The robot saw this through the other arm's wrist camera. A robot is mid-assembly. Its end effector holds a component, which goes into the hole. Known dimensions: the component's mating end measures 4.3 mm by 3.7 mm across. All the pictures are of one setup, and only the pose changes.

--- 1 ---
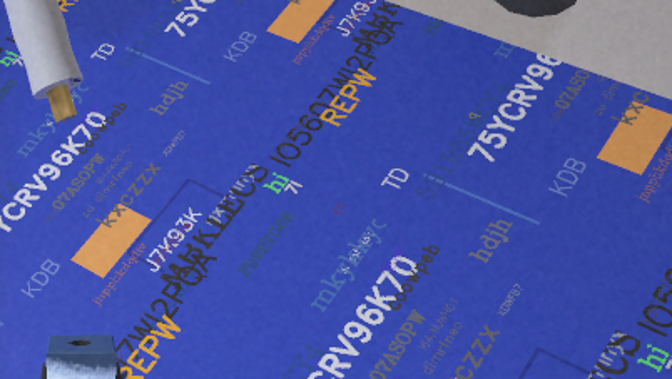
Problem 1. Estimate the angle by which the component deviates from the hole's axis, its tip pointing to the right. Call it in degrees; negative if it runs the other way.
18
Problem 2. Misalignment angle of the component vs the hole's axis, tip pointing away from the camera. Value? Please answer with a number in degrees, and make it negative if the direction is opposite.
-11
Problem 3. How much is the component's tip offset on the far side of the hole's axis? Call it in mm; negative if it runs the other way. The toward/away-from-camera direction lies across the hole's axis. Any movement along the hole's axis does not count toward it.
-2
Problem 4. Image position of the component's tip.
(68, 118)
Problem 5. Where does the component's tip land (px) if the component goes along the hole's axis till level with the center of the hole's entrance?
(70, 345)

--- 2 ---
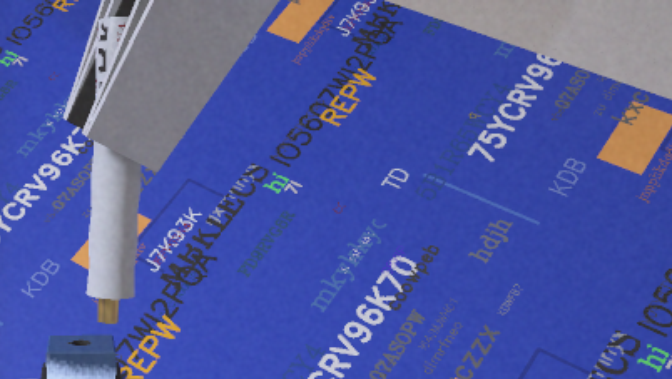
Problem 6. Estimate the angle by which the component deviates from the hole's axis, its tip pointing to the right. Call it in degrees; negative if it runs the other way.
-2
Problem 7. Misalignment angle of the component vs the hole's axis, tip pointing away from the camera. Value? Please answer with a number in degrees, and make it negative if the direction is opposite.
-2
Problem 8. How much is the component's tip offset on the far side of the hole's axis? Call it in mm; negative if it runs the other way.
-3
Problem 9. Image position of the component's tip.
(109, 322)
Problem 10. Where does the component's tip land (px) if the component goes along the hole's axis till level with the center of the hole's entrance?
(109, 346)

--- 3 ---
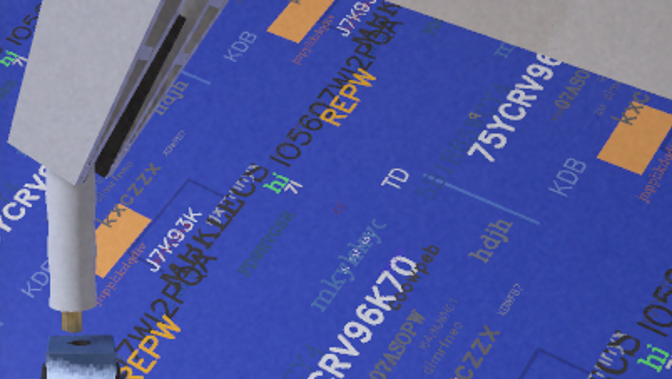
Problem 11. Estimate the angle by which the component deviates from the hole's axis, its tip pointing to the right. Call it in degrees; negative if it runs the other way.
1
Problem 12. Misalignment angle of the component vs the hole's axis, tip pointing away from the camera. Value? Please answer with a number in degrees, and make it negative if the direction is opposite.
4
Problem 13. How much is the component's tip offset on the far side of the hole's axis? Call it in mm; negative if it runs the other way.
0
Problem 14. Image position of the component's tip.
(74, 330)
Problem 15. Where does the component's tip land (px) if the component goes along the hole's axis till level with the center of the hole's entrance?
(74, 342)

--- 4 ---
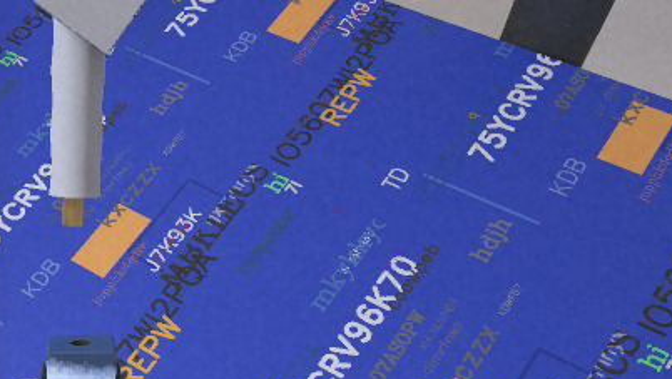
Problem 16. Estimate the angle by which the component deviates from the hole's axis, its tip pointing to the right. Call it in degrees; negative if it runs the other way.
-2
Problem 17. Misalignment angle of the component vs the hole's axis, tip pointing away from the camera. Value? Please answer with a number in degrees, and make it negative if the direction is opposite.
0
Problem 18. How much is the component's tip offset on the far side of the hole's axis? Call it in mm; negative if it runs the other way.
-2
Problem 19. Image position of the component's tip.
(74, 225)
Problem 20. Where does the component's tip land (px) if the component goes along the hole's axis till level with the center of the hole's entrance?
(75, 346)

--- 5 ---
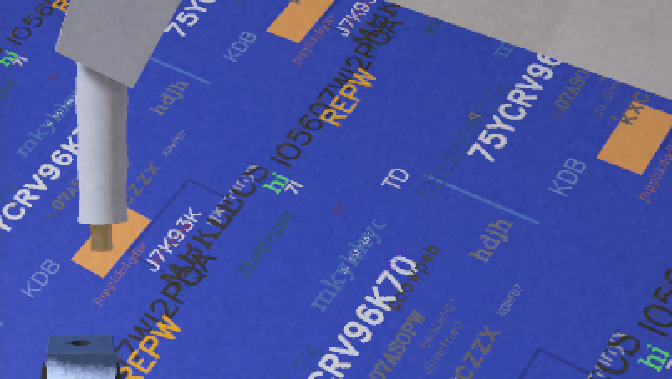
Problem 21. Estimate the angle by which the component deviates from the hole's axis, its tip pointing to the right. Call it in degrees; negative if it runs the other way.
1
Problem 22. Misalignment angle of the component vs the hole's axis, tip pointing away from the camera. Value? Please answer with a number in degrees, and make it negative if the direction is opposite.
-2
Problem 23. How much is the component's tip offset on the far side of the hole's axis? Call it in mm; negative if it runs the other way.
-1
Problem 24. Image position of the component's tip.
(103, 250)
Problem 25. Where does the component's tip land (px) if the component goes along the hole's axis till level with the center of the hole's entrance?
(102, 344)

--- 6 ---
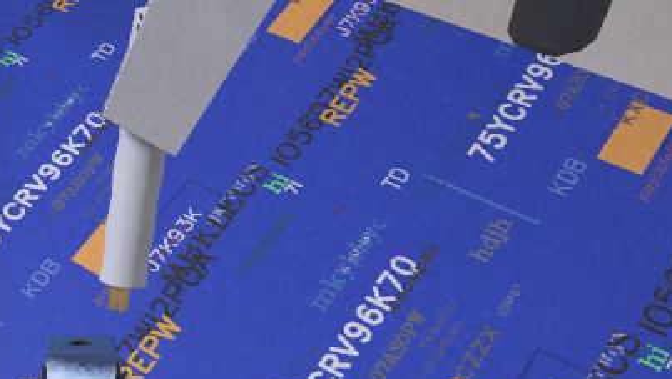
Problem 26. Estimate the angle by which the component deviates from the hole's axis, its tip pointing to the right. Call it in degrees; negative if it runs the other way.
-7
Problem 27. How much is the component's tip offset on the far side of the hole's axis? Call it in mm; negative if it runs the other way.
1
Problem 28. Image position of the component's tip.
(119, 309)
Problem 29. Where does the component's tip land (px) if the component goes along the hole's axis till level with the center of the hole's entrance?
(118, 341)

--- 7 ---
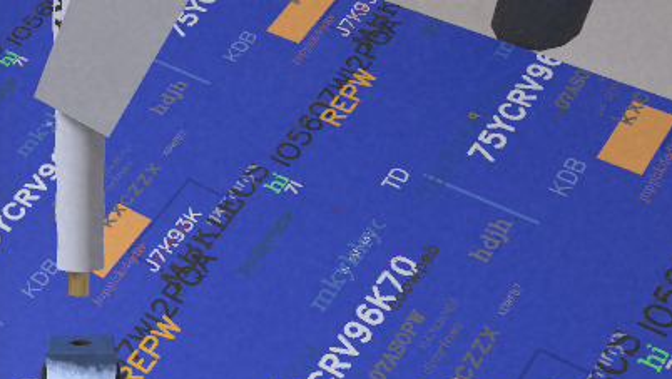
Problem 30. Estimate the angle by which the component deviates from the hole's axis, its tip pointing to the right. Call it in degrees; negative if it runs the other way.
0
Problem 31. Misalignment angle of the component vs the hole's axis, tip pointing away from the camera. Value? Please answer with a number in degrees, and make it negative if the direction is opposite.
0
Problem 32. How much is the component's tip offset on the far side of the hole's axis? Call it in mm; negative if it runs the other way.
0
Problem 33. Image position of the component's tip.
(80, 294)
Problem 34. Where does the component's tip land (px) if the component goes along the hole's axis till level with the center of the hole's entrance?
(81, 342)

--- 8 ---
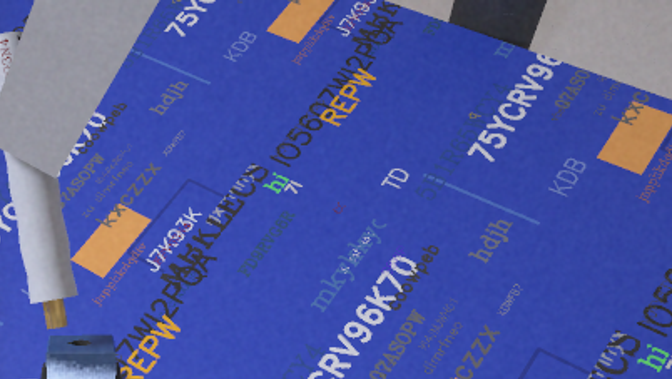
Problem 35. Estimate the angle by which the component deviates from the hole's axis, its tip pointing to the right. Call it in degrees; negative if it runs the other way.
9
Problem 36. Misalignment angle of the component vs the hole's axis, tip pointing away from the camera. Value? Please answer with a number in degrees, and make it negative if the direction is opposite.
-12
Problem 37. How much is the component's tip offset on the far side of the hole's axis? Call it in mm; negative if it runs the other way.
-5
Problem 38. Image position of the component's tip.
(59, 327)
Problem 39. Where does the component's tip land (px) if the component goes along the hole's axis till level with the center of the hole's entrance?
(59, 349)
